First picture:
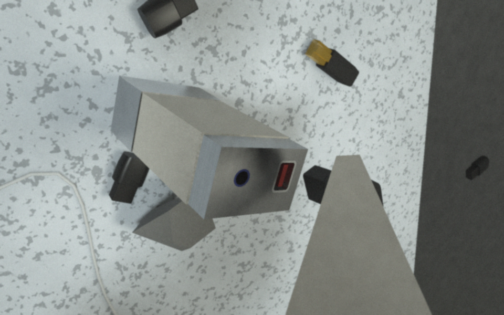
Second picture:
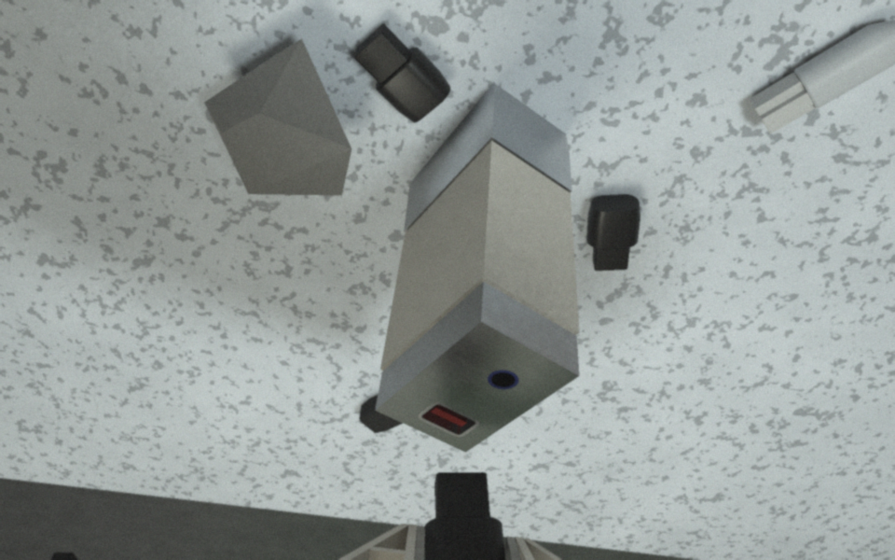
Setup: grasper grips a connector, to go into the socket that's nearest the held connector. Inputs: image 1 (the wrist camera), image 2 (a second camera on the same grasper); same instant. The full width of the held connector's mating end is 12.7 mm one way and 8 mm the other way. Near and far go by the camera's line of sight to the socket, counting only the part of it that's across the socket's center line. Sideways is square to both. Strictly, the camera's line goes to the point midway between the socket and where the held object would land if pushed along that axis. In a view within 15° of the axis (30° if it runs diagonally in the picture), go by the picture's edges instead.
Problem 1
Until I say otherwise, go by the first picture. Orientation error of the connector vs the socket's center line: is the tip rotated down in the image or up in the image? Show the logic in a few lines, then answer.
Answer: Tip at (311, 182)
10 mm back along its center line: (331, 189)
If it were straight, that would be at (330, 193)
The difference has a component of 3.9 px up in the image
At about 2.65 px/mm, that's 3.9 / 2.65 = 1.5 mm
Its rear end leans asin(1.5 / 10) = 9° that way, so its tip points down in the image
So: down
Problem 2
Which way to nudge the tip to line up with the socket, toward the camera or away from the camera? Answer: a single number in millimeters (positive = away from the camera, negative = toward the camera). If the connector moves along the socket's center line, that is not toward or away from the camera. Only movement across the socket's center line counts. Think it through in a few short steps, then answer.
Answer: The first picture: tip at (311, 182), socket at (284, 176)
The second picture: tip at (460, 478), socket at (448, 419)
Let g be the gap along the axis, d the offset away from the first picture's camera, and s the offset downward in the first picture
s ≈ -4.1 mm
In the first picture it looks 10.4 mm out along the axis: 0.76 g + 0.65 d + 0.01 s = 10.4
In the second picture it looks 4.3 mm across the axis (right is positive): -0.83 d - 0.56 s = 4.3
Solving: g = 15.8 mm, d = -2.4 mm
So: 2.4
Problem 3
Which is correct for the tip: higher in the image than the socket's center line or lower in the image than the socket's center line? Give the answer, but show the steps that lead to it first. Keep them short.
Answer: Tip at (311, 182), socket at (284, 176)
Gap along the axis ≈ 15.7 mm
Pushed straight in, it lands at (286, 166)
Its miss has a component of 9.6 px up in the image
Scale that way ≈ 2.35 px/mm
Offset = 9.6 / 2.35 = 4.1 mm
So: higher
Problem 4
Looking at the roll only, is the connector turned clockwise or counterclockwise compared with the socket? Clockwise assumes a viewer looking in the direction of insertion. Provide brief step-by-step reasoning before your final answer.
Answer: Across its tip, its midline runs from (305, 187) to (318, 177)
Matched to the socket, that would run from (305, 182) to (318, 181)
So it's rolled about 30° counterclockwise
So: counterclockwise
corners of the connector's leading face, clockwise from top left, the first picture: (301, 174), (315, 163), (321, 189), (308, 200)
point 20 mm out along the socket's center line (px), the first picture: (317, 197)
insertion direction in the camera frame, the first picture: [-0.58, -0.38, 0.72]
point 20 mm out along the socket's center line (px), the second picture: (442, 488)
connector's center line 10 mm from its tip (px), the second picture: (462, 517)
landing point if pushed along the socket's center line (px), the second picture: (464, 425)
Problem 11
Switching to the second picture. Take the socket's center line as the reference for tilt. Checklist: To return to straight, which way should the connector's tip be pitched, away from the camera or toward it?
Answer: The tip should be pitched 5° away from the camera.
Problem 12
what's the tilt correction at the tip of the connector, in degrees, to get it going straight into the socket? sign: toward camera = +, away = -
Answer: -5°
